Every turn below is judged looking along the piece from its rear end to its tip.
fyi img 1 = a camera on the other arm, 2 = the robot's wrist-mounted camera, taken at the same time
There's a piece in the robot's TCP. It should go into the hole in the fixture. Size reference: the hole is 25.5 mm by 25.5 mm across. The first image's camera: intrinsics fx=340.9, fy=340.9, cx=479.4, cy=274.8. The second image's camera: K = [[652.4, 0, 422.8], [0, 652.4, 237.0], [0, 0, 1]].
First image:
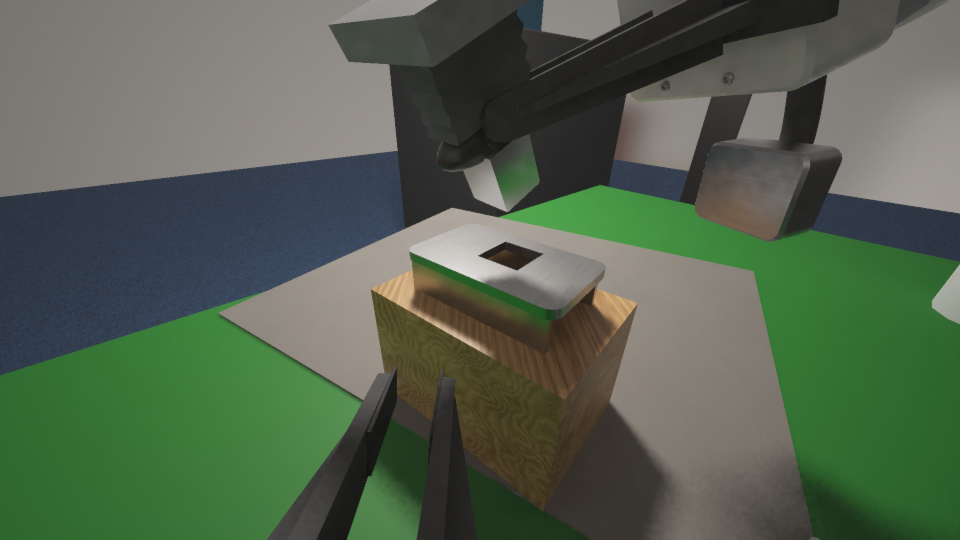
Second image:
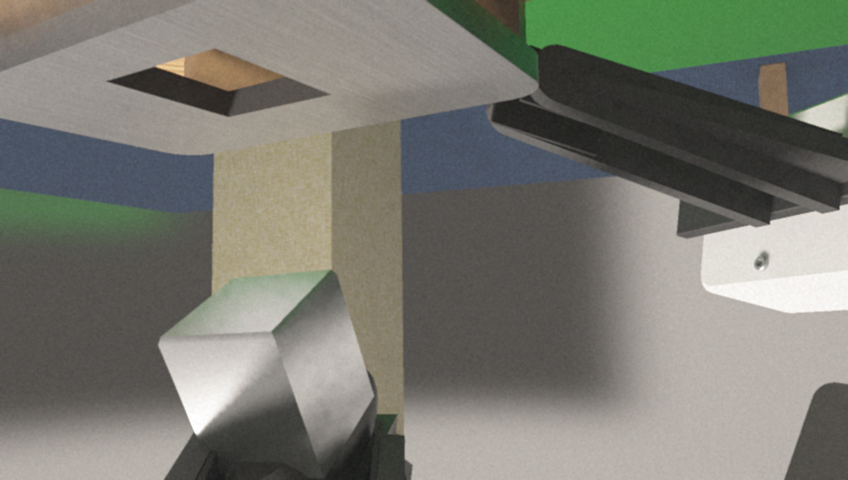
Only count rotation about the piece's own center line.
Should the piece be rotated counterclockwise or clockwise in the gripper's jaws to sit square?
Clockwise
